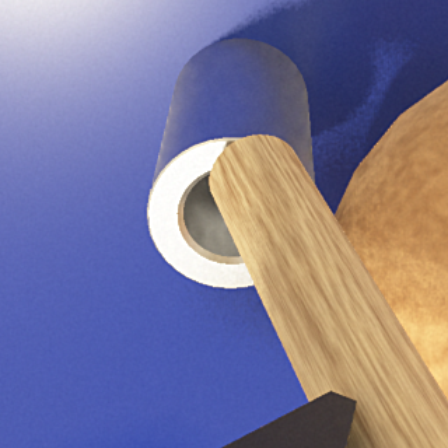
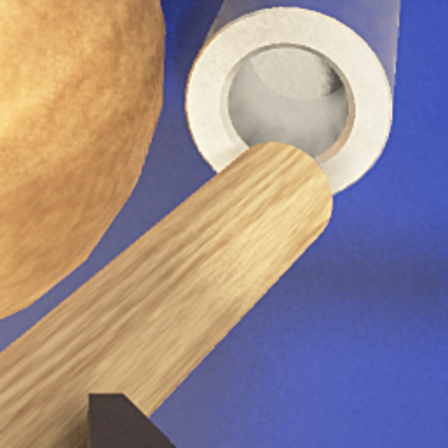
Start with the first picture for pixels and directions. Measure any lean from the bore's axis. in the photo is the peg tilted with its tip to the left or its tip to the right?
left
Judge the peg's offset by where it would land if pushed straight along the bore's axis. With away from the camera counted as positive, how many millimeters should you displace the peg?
9.9 mm
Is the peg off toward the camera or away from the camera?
toward the camera
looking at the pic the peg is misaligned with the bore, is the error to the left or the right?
to the right
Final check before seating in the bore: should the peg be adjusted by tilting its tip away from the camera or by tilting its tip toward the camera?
It should be adjusted by tilting its tip 4.9° away from the camera.
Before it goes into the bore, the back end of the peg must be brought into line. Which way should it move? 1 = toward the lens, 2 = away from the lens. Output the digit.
1
